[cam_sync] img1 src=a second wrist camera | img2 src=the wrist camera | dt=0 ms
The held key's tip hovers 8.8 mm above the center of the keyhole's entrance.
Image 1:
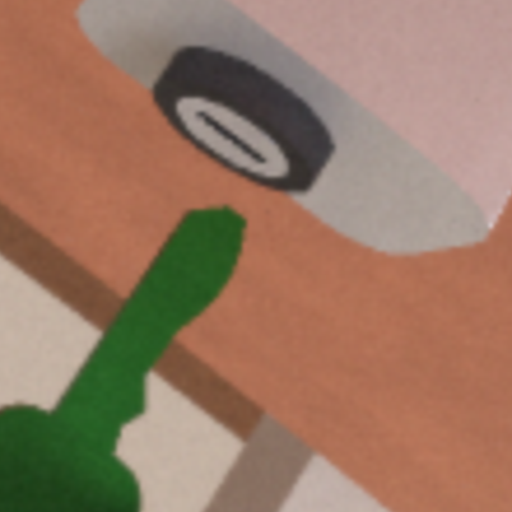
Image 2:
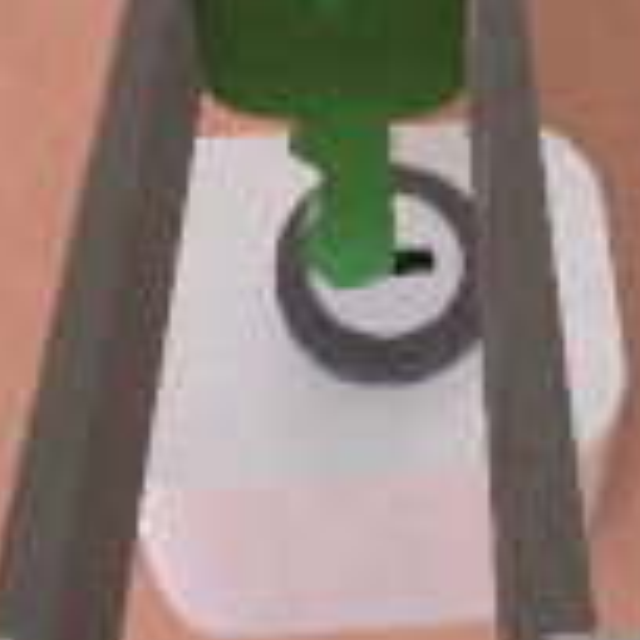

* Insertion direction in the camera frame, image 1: [0.54, -0.84, 0.09]
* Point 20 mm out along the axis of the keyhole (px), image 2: (383, 171)
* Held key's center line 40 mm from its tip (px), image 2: (332, 33)
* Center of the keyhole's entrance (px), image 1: (231, 137)
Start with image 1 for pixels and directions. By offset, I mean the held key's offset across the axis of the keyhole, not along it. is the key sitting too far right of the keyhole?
yes
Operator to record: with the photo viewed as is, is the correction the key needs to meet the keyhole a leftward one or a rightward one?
Leftward
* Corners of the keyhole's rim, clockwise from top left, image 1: (195, 114), (203, 110), (268, 160), (260, 163)
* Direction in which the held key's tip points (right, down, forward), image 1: [0.56, -0.83, 0.02]
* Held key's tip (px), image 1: (234, 212)
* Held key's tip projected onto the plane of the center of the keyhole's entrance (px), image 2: (349, 314)
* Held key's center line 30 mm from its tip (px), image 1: (84, 436)
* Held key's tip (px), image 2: (346, 277)
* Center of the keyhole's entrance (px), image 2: (385, 262)
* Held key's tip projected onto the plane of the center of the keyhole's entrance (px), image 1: (274, 150)
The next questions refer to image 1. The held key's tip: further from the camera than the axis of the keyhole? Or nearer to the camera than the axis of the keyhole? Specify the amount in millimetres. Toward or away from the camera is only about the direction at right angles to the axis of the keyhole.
Nearer, 4.2 mm
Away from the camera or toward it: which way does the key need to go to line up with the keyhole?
away
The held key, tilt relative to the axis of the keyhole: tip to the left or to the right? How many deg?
Right, 1°
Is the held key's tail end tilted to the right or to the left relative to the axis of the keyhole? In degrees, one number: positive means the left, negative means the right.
+1
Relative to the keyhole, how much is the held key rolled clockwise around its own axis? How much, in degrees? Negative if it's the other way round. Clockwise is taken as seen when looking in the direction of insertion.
+3
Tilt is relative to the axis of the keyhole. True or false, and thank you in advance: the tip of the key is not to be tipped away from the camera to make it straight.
False
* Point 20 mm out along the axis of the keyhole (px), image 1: (140, 277)
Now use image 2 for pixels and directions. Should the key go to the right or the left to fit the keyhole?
It should go to the right.
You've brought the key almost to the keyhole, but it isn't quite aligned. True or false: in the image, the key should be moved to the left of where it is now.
False
